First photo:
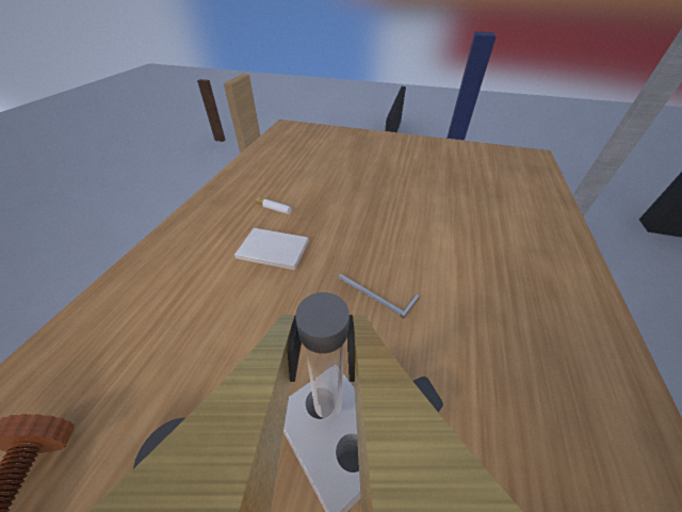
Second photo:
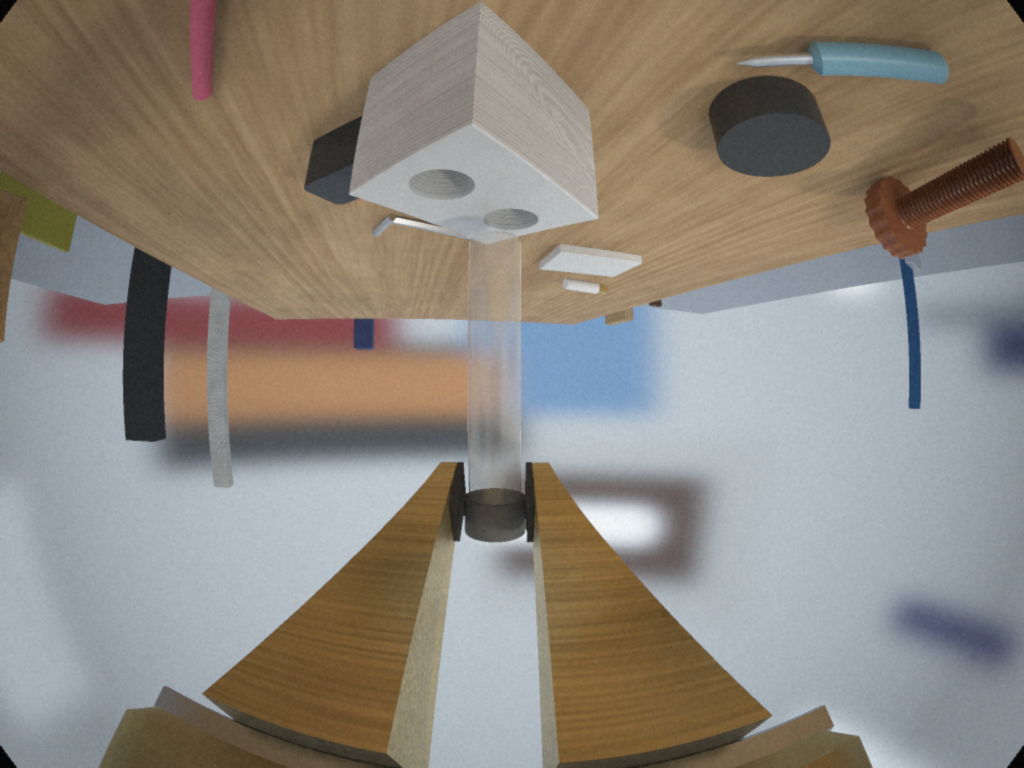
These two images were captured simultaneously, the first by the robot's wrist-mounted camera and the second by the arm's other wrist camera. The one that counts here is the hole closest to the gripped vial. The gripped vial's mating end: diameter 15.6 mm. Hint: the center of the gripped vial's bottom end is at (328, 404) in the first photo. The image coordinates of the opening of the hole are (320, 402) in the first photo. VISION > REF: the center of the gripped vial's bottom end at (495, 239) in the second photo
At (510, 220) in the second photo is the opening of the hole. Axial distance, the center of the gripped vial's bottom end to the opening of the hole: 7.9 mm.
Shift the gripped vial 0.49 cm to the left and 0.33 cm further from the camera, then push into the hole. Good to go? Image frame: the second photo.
No. That move goes the wrong way. Shift the gripped vial 0.49 cm to the right and 0.33 cm further from the camera. Then slide it straight in.
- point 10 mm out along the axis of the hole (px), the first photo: (319, 396)
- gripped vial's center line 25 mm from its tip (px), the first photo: (326, 386)
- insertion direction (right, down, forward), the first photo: [0.00, 0.71, 0.70]
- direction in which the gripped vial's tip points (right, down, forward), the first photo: [0.00, 0.71, 0.70]
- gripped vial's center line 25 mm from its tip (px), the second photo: (494, 319)
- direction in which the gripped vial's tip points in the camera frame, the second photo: [0.00, -1.00, -0.01]
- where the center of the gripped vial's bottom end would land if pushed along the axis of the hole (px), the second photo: (495, 215)
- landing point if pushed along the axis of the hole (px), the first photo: (328, 409)
